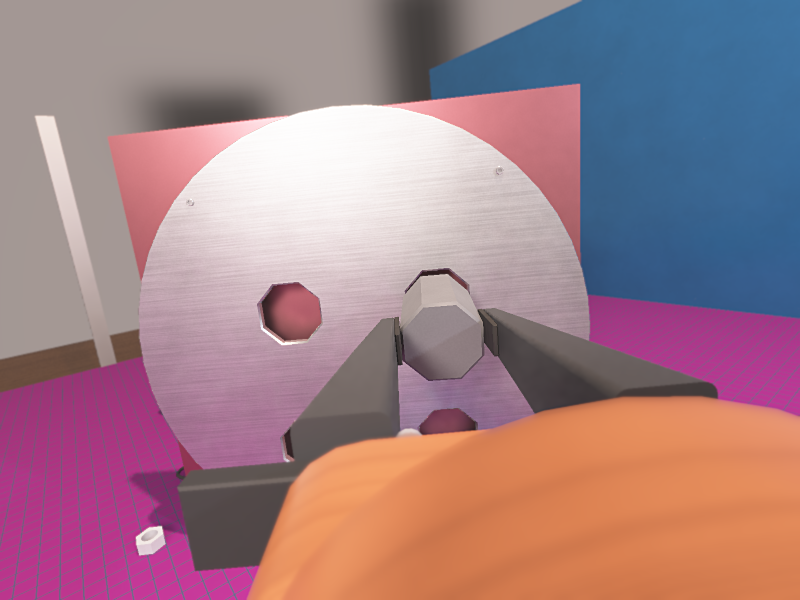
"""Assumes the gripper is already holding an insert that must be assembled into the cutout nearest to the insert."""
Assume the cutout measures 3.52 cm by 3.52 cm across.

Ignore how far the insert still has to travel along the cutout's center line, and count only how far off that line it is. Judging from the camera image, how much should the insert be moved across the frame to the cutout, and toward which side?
1.9 mm toward the right

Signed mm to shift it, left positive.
-1.9 mm

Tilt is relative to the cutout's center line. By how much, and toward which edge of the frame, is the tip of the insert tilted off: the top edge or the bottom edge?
2° toward the top edge

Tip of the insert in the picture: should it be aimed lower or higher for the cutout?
lower

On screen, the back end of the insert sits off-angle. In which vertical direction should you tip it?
Up
